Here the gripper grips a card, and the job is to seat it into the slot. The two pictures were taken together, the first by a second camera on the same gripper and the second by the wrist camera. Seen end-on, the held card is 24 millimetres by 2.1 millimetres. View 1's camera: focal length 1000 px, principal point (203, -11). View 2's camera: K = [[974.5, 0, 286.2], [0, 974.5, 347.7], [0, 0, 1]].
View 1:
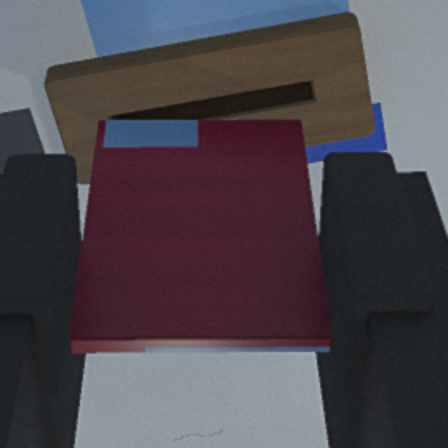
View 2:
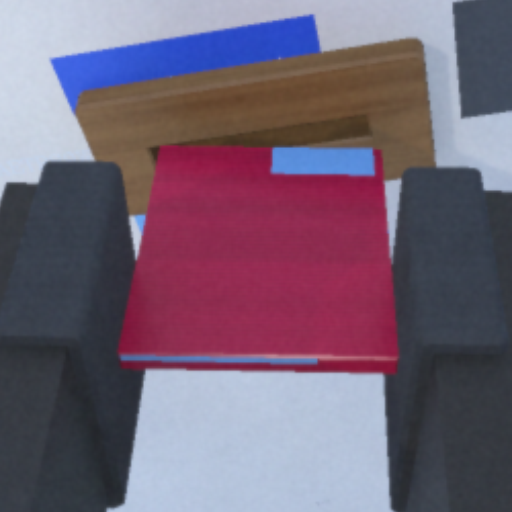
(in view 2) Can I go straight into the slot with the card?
No. Swing the card's tail end 4° away from the viewer, pivoting on its leading end. Roll it 11° anticlockwise, as seen from its tail end. Shift the card 0.14 cm to the left and 0.07 cm away from the viewer. Then guide it straight in.

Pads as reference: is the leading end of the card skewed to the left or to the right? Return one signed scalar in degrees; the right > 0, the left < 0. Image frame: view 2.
0
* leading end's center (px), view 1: (199, 125)
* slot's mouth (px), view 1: (211, 109)
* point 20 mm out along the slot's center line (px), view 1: (214, 216)
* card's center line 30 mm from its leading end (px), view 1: (200, 328)
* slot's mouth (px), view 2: (258, 143)
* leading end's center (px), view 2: (271, 154)
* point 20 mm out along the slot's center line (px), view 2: (249, 269)
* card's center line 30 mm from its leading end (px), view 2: (259, 348)
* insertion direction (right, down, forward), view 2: [0.03, -0.75, 0.66]
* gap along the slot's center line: 0.27 cm
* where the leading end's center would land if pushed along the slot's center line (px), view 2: (271, 139)
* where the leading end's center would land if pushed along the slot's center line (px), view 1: (199, 113)

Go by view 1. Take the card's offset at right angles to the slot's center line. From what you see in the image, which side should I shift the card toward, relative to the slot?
The right

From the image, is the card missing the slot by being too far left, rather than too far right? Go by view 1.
Yes
